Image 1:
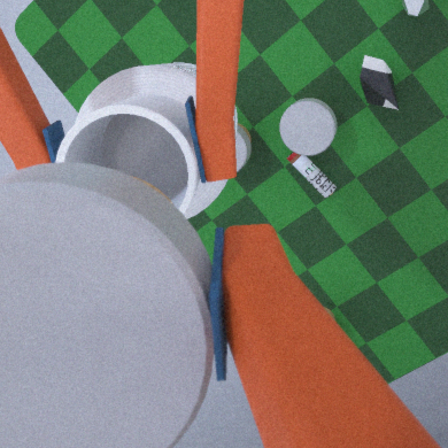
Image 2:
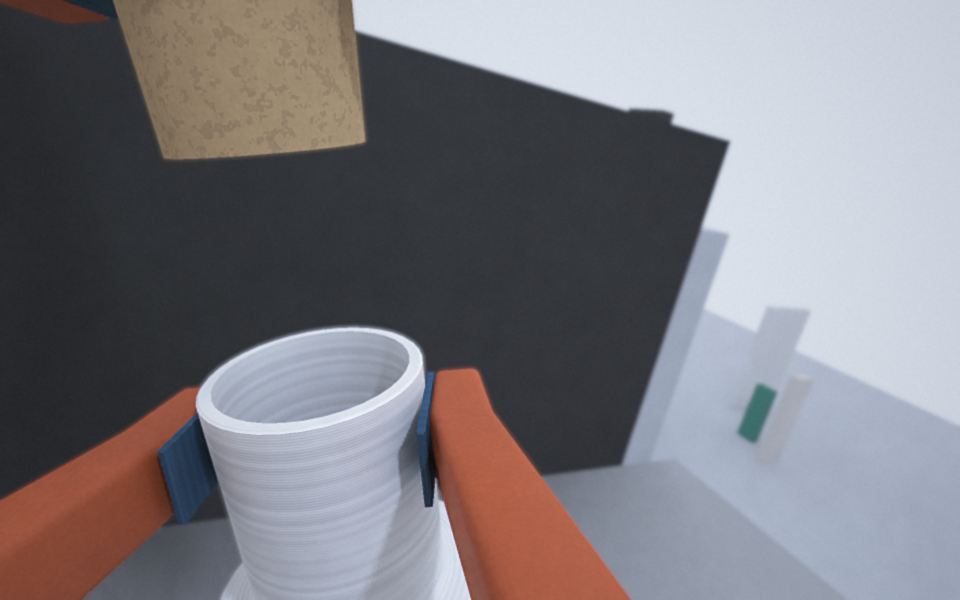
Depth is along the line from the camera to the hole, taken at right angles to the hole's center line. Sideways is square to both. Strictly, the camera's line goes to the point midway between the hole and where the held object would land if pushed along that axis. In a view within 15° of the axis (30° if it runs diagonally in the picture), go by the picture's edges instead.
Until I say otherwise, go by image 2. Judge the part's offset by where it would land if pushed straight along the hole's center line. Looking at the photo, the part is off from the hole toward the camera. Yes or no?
No

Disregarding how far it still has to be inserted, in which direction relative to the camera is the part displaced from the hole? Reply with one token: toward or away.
away

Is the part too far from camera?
Yes
